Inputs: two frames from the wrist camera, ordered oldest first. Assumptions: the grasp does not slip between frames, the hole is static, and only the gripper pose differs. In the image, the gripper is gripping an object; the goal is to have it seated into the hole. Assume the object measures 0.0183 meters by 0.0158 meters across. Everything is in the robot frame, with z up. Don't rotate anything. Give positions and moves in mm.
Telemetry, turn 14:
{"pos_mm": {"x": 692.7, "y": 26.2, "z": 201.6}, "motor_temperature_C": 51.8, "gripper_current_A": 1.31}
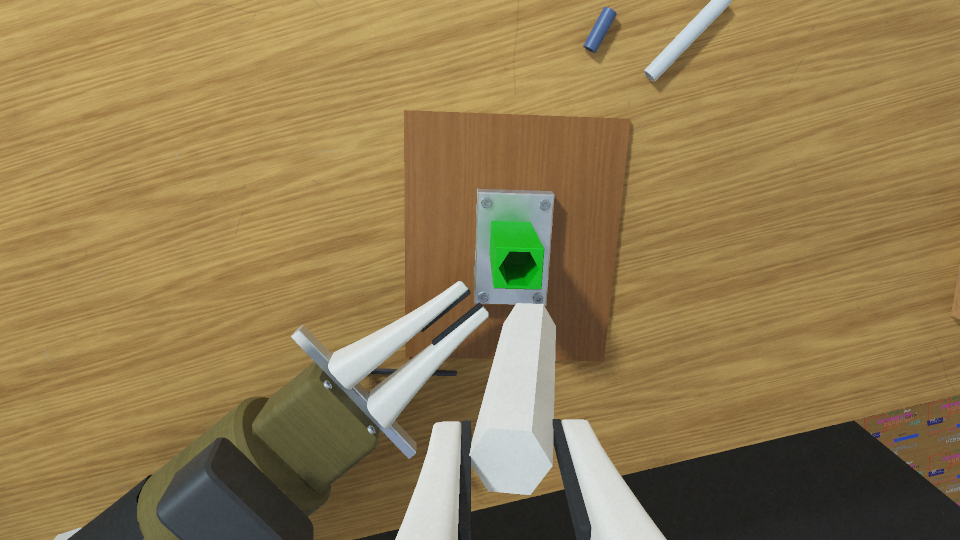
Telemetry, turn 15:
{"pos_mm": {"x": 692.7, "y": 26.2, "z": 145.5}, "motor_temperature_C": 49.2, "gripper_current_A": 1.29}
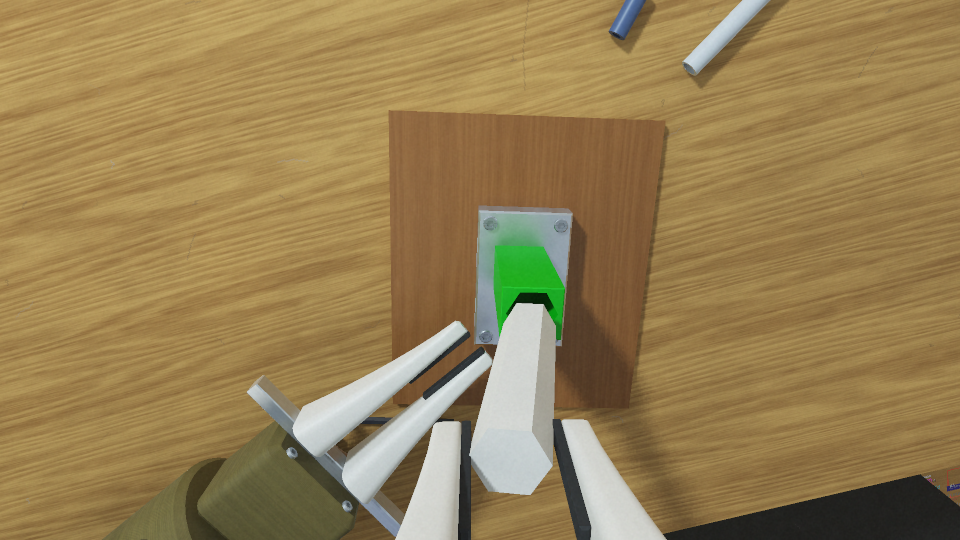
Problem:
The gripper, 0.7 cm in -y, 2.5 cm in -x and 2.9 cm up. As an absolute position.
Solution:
{"x": 667.7, "y": 19.2, "z": 174.5}

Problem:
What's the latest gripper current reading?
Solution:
1.29 A

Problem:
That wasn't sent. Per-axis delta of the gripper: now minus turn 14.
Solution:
{"x": 0.0, "y": 0.0, "z": -56.1}
